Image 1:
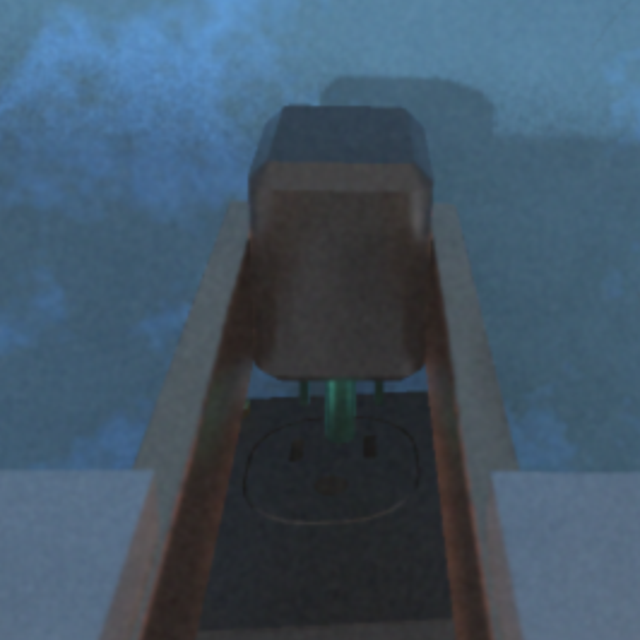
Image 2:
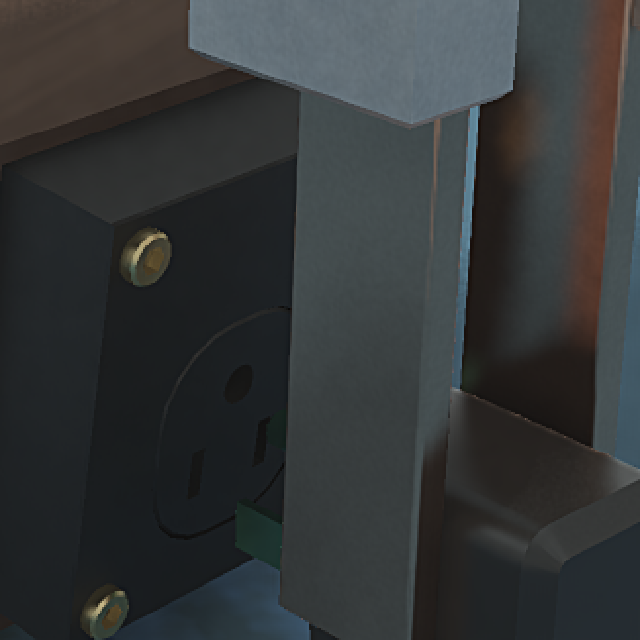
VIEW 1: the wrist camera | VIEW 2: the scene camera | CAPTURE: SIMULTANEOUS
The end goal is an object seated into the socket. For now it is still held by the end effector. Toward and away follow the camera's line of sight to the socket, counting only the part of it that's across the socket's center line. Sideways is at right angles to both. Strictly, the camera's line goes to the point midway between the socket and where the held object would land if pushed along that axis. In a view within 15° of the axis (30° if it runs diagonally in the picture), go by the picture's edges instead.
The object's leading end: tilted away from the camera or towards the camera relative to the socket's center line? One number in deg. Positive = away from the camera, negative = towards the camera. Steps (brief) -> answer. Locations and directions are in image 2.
If it were straight, the object would be seen about 60° from end-on
It's seen about 53° from end-on
Its tail end leans 60 - 53 = 7° towards the camera, so its leading end points away from the camera
So: 7
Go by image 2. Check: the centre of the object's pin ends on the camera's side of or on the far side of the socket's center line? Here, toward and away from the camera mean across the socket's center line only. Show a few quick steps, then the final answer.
Image 2: leading end at (275, 468), socket at (233, 423)
Image 1: leading end at (341, 414), socket at (332, 465)
Let g be the gap along the axis, d the offset away from image 2's camera, and s the offset downward in image 2
s ≈ 2.1 mm
In image 2 it looks 7.1 mm out along the axis: 0.85 g + 0.52 d = 7.1
In image 1 it looks 2.0 mm across the axis (right is positive): -0.74 d + 0.67 s = 2.0
Solving: g = 8.8 mm, d = -0.8 mm
So: Camera's side
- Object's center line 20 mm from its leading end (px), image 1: (341, 310)
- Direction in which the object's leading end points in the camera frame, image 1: [-0.03, 0.92, 0.39]
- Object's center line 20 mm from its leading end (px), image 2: (398, 531)
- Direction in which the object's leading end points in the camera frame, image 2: [-0.60, -0.24, 0.76]
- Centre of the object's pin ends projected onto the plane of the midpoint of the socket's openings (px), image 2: (222, 436)
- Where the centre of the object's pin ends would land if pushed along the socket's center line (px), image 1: (343, 460)
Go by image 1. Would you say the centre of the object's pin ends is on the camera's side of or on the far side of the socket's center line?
Far side
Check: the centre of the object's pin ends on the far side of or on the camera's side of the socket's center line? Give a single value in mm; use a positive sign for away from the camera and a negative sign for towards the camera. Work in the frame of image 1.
1.1
